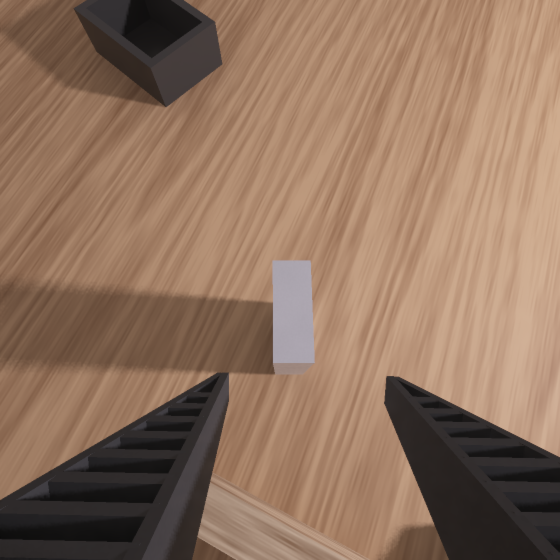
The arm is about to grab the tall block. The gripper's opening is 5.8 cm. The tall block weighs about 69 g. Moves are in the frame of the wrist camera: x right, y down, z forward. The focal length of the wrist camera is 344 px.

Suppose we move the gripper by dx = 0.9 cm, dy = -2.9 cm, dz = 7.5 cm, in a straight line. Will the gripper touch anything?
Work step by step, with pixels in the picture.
Path of the gripper's tip: [307, 388] to [311, 299]
Height above the table: 10.7 cm to 4.5 cm
Nothing is in the way.
Answer: No.

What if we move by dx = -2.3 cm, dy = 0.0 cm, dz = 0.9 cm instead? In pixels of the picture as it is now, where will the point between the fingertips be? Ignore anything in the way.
[246, 381]

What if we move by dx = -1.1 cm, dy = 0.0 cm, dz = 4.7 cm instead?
[277, 359]

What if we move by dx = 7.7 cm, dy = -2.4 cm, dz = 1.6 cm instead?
[487, 319]

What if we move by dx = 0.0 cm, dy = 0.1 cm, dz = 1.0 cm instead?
[305, 382]
